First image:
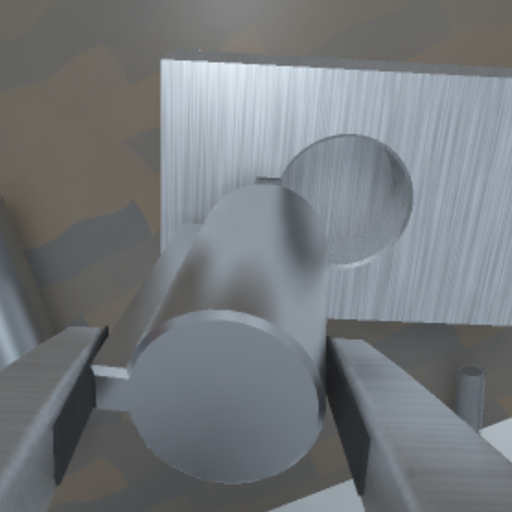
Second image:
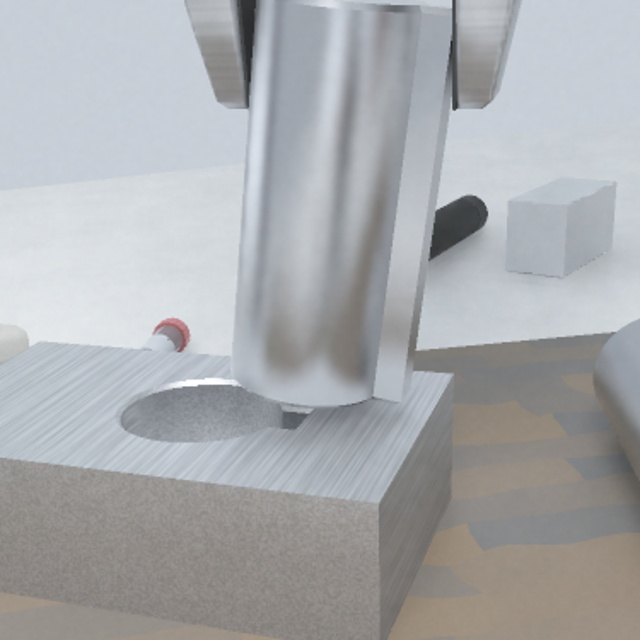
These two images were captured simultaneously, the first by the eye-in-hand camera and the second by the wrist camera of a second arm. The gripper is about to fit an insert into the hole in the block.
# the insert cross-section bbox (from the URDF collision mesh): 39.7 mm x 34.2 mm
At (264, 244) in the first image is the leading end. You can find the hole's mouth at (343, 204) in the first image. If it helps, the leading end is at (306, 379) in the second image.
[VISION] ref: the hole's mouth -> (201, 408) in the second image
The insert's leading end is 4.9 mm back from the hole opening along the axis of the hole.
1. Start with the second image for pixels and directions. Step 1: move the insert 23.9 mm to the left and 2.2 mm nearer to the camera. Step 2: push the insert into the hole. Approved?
Not yet. Tilt the insert's back end 7° to the left and 3° further from the camera, pivoting on its leading end. Then make that move, and push it straight in.
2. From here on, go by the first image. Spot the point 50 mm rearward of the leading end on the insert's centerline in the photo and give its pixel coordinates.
(243, 324)
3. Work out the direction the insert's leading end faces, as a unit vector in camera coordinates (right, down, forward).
[0.11, -0.43, 0.90]
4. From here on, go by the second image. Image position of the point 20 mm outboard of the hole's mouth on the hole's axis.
(194, 323)
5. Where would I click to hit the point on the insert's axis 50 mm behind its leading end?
(329, 155)
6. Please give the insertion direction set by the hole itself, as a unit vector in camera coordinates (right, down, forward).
[0.04, 0.93, 0.37]
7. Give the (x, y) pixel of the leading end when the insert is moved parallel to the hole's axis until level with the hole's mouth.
(307, 399)
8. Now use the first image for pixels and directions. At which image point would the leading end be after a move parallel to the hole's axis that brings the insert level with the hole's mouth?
(263, 238)
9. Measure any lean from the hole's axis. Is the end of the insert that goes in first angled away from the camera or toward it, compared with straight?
away
